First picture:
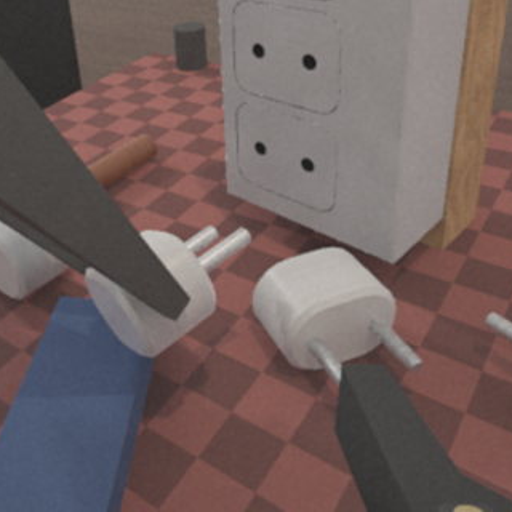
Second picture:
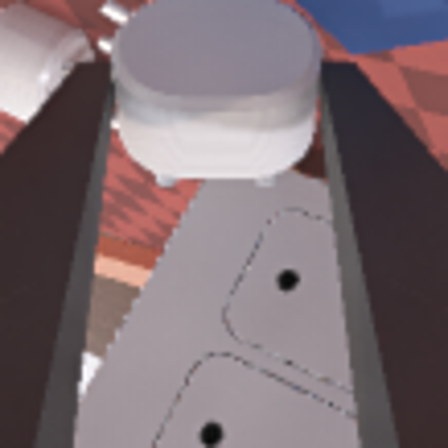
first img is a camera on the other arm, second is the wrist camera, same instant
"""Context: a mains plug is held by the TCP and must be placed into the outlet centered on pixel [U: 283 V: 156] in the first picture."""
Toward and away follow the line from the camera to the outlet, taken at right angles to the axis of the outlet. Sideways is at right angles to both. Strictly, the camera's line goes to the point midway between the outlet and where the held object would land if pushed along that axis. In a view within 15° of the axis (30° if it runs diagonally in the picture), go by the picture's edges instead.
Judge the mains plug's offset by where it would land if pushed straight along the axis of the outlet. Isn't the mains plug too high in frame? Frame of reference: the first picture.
No
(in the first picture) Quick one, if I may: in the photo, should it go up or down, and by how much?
Up, 10.1 mm
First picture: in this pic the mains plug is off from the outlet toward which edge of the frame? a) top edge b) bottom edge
b
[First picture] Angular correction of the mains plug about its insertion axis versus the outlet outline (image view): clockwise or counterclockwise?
clockwise
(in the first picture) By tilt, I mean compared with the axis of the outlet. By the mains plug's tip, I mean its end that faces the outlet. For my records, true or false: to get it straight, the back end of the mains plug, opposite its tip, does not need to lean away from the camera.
True
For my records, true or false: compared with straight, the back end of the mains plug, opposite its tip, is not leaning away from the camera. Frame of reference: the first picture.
False
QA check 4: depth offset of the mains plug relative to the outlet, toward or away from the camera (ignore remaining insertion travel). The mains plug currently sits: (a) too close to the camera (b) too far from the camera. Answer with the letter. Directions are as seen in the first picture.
a
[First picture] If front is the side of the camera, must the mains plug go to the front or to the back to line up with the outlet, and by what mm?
To the back, 10.6 mm.
